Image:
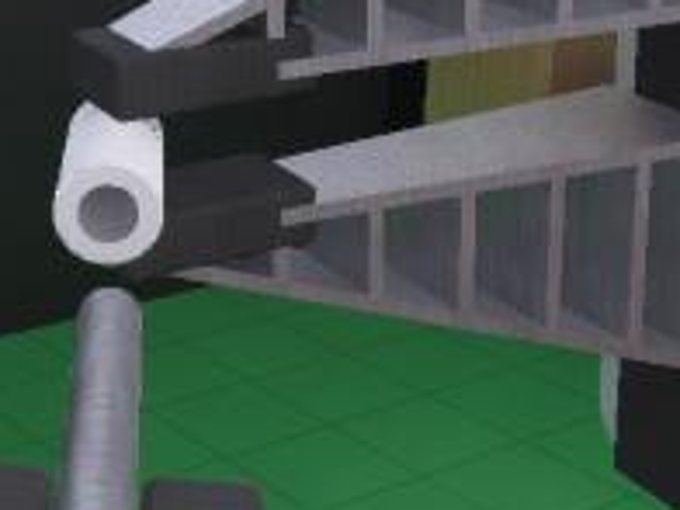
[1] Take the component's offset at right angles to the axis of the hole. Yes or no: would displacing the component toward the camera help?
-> Yes
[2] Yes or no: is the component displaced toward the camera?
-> No
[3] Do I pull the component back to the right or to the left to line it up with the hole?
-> left
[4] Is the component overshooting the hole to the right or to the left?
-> right
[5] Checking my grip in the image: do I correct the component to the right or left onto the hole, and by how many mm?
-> Left, 1.0 mm
